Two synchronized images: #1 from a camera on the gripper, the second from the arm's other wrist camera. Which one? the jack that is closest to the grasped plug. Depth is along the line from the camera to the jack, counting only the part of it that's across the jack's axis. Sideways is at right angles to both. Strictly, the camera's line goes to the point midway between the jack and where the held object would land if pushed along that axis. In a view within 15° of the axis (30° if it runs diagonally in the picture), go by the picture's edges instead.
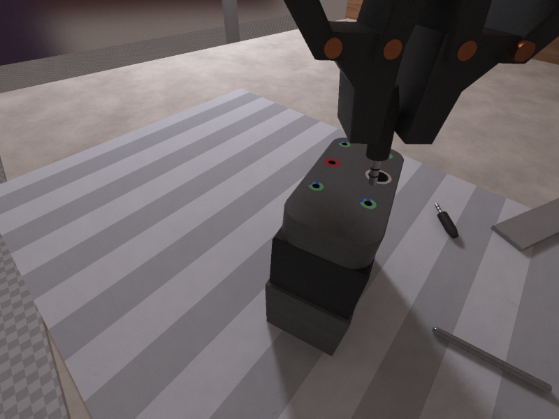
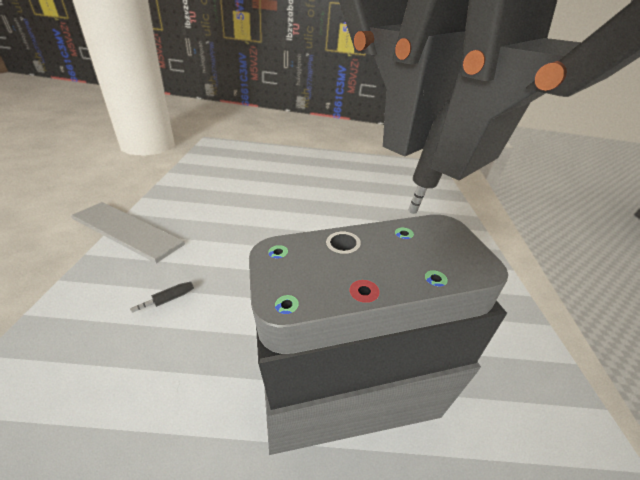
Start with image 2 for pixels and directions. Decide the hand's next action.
Tilt the grasped plug's tail end 8° left and 5° away from the camera, pivoting on its leading end. Shift the grasped plug 1 mm left and 1 mm away from the camera. Then push it straight in.

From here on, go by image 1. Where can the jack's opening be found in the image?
[368, 203]

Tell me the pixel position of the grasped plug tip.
[372, 183]

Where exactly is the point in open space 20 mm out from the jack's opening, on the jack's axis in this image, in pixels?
[382, 166]

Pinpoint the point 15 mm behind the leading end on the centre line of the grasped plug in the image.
[377, 153]

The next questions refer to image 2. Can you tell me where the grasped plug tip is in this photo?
[412, 211]

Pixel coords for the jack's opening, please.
[404, 233]

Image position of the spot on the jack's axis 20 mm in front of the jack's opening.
[413, 189]

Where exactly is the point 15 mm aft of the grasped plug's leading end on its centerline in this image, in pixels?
[425, 178]

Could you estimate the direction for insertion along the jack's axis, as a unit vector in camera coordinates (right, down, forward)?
[0.01, 0.77, 0.63]

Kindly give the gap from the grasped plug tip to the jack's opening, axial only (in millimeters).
11 mm

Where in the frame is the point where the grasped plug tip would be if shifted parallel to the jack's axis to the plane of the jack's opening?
[407, 234]

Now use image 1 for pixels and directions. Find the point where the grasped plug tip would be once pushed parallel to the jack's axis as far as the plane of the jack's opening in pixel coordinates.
[365, 203]

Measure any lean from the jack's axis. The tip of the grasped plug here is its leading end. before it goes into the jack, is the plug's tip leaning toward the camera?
no

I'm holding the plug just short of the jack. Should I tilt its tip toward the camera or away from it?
Toward the camera.

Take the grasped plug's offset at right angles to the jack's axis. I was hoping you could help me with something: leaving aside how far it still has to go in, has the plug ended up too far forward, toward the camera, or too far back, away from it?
forward

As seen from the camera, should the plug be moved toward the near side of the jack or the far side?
far
